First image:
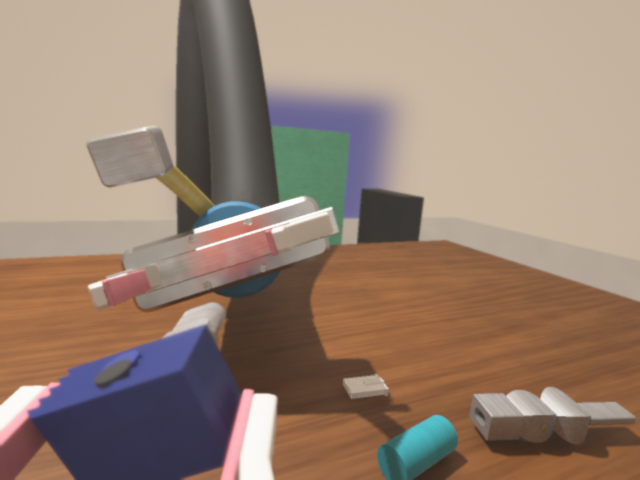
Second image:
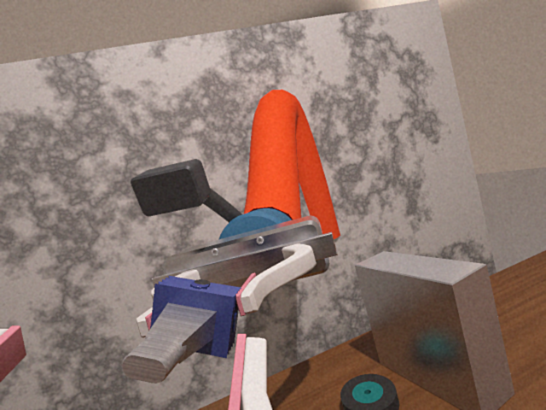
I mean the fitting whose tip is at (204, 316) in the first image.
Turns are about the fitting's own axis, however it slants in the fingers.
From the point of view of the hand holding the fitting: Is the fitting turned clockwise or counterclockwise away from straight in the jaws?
Counterclockwise
